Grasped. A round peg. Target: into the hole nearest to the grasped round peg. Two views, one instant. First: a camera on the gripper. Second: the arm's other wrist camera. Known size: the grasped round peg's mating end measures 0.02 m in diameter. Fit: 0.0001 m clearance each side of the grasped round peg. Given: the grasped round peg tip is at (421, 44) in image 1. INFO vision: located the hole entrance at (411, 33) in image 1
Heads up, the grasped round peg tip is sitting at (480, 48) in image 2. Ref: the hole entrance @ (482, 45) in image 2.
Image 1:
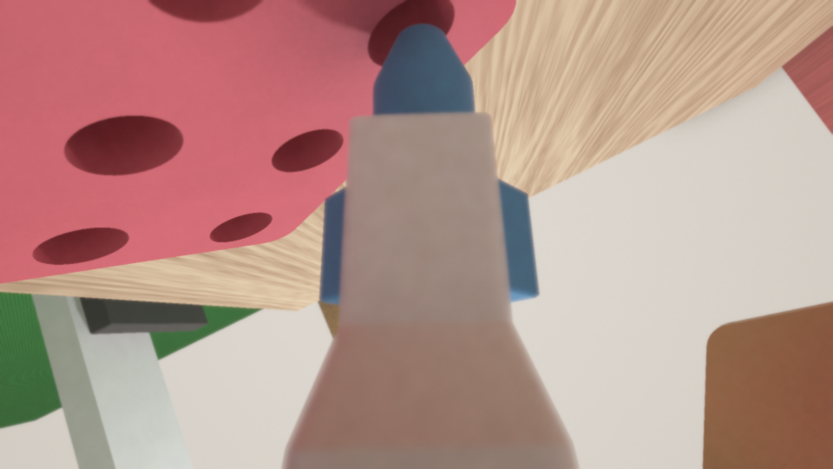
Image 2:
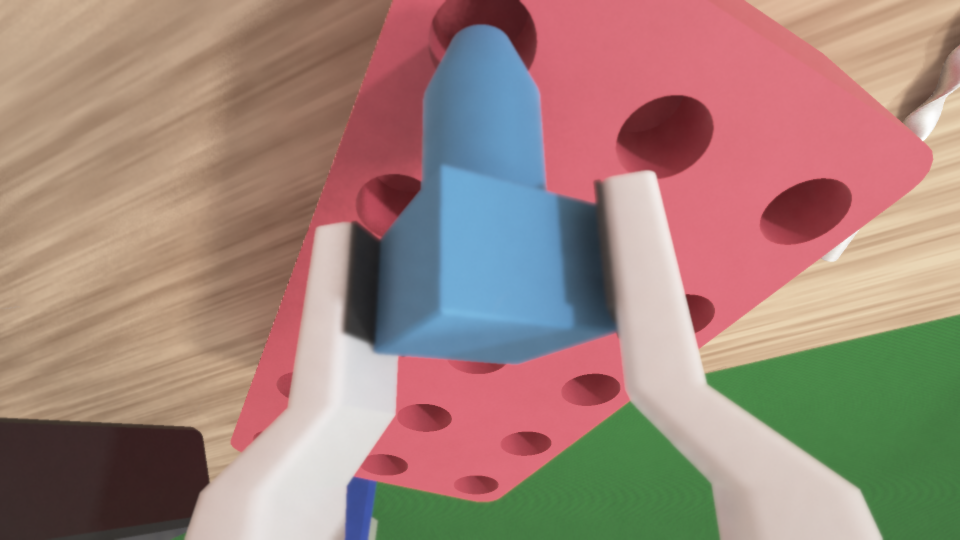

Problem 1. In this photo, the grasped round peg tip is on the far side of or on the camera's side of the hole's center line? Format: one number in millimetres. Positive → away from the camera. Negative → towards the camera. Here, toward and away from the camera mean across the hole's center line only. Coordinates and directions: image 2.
-0.7
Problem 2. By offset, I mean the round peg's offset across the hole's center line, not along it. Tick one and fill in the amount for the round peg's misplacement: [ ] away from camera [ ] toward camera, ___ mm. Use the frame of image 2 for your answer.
Toward camera, 0.7 mm
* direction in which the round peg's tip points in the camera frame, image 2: [-0.02, -0.94, 0.35]
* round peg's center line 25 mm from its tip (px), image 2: (483, 168)
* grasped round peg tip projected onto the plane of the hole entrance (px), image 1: (415, 31)
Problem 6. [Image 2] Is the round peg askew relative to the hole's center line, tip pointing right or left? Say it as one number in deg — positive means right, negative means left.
-1
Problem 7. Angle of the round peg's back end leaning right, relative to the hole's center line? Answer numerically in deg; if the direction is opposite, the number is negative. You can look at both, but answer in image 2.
1
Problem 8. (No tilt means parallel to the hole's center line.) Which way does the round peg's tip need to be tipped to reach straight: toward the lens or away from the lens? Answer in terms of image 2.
Away from the lens, by 25°.
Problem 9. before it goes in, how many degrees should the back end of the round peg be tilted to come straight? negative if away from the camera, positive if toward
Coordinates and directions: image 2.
+25°
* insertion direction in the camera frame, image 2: [0.00, -0.70, 0.71]
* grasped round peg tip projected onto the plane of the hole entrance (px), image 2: (480, 41)
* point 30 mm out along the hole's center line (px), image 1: (476, 153)
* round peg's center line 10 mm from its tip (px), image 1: (422, 83)
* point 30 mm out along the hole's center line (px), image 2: (483, 127)
